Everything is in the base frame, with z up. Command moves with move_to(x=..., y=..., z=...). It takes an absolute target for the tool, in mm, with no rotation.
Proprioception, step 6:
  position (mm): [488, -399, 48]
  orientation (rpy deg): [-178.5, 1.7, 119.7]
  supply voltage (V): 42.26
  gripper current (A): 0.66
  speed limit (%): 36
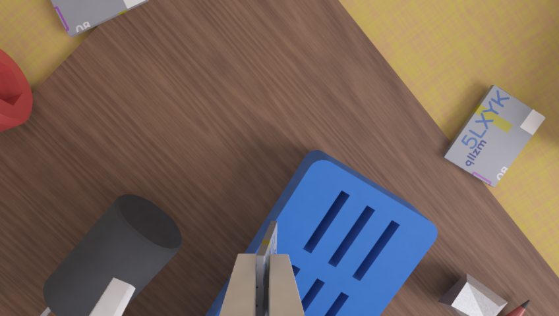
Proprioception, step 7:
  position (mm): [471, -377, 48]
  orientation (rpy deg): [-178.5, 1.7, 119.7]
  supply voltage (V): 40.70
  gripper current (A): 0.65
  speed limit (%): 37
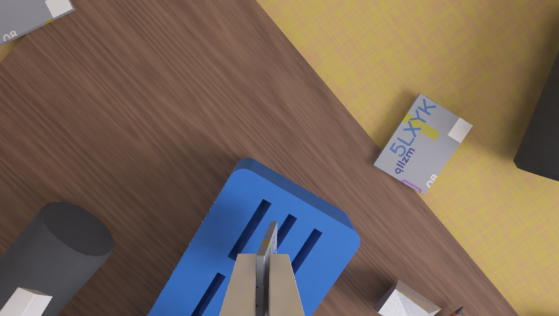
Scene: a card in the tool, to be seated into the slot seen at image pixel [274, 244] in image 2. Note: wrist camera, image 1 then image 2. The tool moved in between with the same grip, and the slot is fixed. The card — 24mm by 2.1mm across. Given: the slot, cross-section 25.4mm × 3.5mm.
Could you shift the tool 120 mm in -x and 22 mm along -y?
move_to(x=351, y=-399, z=48)
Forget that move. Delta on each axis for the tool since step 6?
[-17, 22, 0]
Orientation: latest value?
[-178.5, 1.7, 119.7]
